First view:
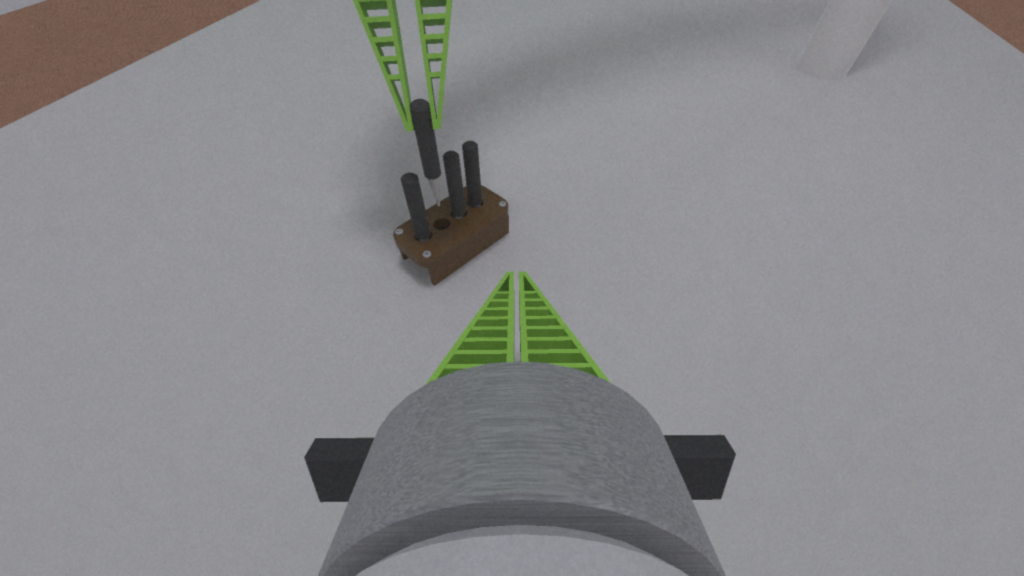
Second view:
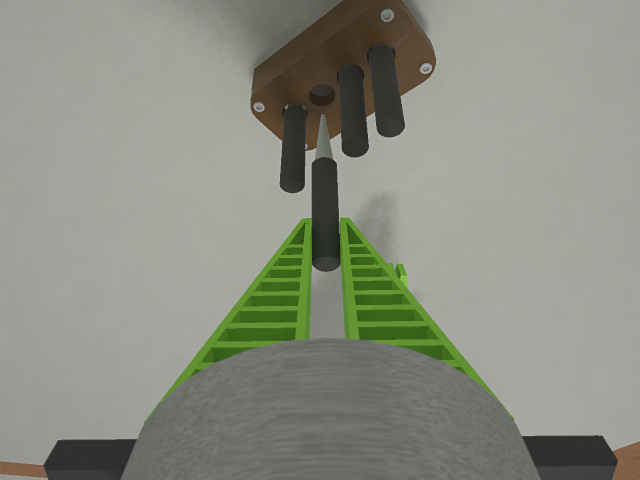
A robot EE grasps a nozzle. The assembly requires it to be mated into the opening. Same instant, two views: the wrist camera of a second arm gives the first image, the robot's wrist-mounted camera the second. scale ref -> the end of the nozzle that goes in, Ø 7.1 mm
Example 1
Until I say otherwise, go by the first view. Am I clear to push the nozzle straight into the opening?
Not yet. Tilt the nozzle's tail end 7° away from the camera, pivoting on its tip. Then push it straight in.
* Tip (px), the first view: [438, 205]
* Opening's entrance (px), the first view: [441, 224]
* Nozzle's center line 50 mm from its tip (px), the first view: [424, 131]
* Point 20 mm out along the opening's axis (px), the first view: [436, 197]
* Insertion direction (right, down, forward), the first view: [0.00, 0.62, 0.78]
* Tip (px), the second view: [323, 115]
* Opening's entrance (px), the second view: [321, 95]
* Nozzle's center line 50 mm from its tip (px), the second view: [325, 227]
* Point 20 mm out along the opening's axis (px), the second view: [322, 128]
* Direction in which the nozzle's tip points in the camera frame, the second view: [-0.01, -0.86, 0.51]
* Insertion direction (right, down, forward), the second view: [0.00, -0.78, 0.62]
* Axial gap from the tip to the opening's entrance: 13.7 mm
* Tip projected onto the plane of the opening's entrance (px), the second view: [322, 93]
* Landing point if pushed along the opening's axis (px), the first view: [442, 223]
